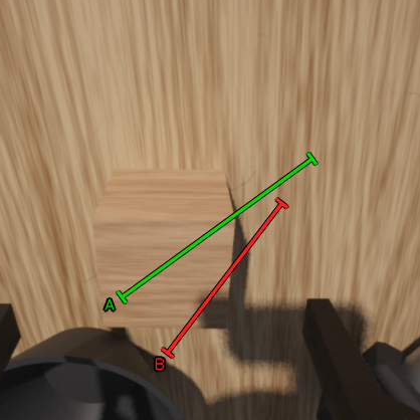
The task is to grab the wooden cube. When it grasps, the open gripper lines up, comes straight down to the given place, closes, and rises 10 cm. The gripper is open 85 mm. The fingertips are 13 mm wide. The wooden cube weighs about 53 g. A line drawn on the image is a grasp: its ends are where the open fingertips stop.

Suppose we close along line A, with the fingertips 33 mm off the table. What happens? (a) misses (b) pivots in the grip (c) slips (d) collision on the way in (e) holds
d
